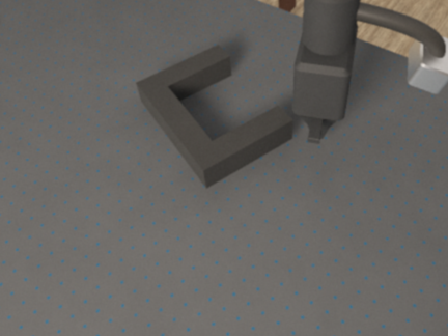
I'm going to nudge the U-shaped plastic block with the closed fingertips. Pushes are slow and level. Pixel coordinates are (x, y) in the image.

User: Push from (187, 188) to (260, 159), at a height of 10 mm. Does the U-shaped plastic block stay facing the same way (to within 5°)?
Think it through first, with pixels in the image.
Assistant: In the image, it goes mostly right.
The center of mass is at (203, 115).
The push's line passes below the center of mass.
Pushing right, below the center of mass, turns it counterclockwise.
Answer: No
